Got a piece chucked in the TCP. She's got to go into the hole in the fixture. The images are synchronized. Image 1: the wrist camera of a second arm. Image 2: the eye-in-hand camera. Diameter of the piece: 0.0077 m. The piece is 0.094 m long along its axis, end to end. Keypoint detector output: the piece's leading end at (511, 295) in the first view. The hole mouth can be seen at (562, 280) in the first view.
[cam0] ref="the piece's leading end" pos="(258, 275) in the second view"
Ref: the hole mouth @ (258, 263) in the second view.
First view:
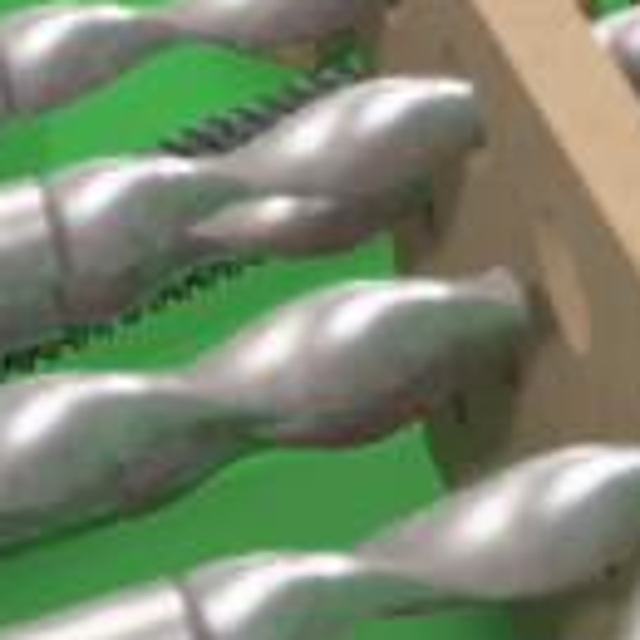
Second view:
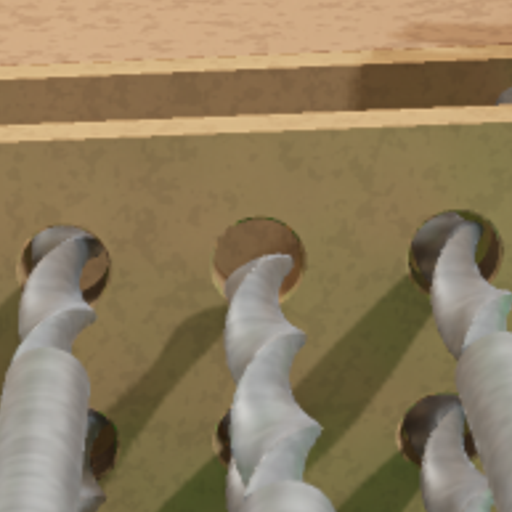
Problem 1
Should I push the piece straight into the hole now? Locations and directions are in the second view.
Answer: Yes. It's lined up and straight, so push it straight in.
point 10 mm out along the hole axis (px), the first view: (411, 326)
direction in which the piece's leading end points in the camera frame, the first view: [0.92, -0.27, 0.28]
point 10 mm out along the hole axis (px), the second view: (262, 300)
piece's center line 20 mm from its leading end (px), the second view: (267, 354)
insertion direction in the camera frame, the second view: [0.03, -0.55, 0.83]
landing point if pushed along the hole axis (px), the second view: (256, 263)
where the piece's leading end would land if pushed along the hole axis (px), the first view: (561, 279)

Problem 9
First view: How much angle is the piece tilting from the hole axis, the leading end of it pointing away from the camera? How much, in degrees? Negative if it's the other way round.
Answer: 0.0
